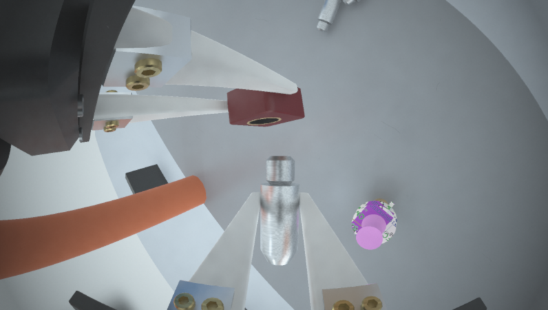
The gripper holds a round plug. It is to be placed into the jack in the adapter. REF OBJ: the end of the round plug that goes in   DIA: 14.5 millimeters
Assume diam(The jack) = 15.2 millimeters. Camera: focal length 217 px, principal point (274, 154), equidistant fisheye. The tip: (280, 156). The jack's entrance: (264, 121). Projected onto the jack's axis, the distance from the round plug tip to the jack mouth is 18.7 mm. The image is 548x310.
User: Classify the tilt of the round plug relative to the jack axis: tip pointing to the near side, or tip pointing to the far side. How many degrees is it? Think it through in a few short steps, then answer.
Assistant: If it were straight, the round plug would be seen about 89° from end-on
It's seen about 88° from end-on
Its back end leans 89 - 88 = 1° to the near side, so its tip points to the far side
So: far side, 1°

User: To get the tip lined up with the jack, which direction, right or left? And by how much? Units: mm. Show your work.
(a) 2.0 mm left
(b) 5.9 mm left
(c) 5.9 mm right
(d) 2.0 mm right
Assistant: Tip at (280, 156), jack at (264, 121)
Gap along the axis ≈ 18.7 mm
Pushed straight in, it lands at (275, 119)
Its miss has a component of 11.7 px right
Scale that way ≈ 1.98 px/mm
Offset = 11.7 / 1.98 = 5.9 mm
So: b

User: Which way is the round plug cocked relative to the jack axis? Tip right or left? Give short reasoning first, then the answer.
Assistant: Tip at (280, 156)
50 mm back along its center line: (279, 251)
If it were straight, that would be at (292, 249)
The difference has a component of 13.0 px left
At about 1.9 px/mm, that's 13.0 / 1.9 = 6.8 mm
Its back end leans asin(6.8 / 50) = 8° that way, so its tip points right
So: right
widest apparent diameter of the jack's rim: 30 px
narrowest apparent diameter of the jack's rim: 5 px
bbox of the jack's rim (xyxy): [249, 117, 278, 124]
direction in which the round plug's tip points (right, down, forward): [0.01, -1.00, 0.03]
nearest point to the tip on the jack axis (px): (268, 157)
